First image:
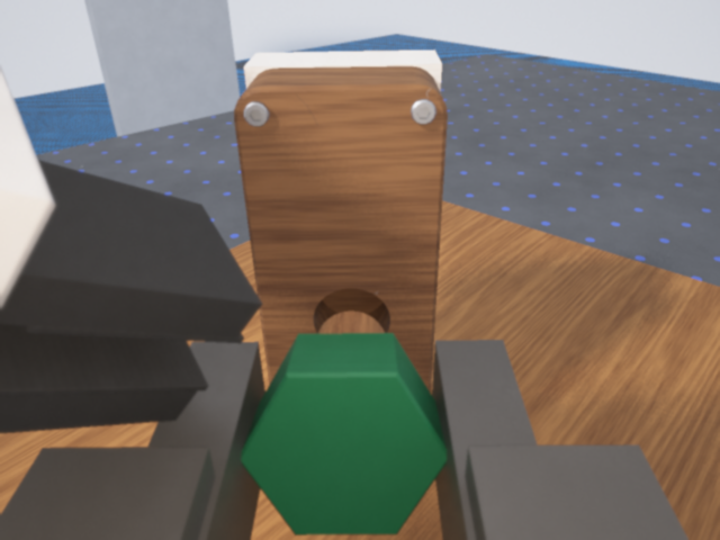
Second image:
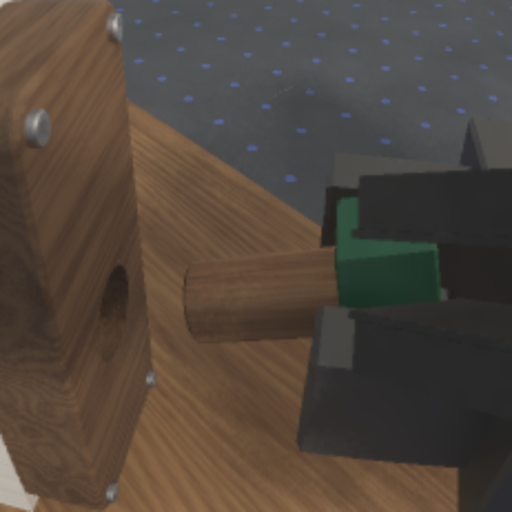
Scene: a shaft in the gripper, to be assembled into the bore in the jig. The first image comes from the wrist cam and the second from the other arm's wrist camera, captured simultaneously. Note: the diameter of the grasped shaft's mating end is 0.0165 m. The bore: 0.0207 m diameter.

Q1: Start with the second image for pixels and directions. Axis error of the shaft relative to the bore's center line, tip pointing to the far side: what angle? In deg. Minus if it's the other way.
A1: 11

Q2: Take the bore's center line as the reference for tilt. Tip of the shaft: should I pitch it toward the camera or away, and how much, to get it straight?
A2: Toward, 11°

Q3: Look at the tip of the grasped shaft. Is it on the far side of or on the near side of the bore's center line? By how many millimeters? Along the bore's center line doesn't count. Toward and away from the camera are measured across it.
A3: near side, 4.2 mm

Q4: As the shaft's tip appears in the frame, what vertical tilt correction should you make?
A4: Tip tilted up

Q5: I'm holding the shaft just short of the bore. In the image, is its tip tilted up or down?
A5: Down
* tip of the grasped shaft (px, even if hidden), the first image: (351, 343)
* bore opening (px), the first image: (351, 320)
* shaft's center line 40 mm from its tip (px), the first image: (345, 435)
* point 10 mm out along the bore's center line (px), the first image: (350, 344)
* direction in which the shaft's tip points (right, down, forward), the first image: [0.01, -0.27, 0.96]
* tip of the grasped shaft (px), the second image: (196, 302)
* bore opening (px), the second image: (114, 313)
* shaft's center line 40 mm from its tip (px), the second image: (402, 284)
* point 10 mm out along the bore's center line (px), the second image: (160, 320)
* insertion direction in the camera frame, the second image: [-0.96, -0.10, 0.26]
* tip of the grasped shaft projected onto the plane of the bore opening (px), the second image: (111, 290)
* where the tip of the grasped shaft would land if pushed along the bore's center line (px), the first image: (353, 301)
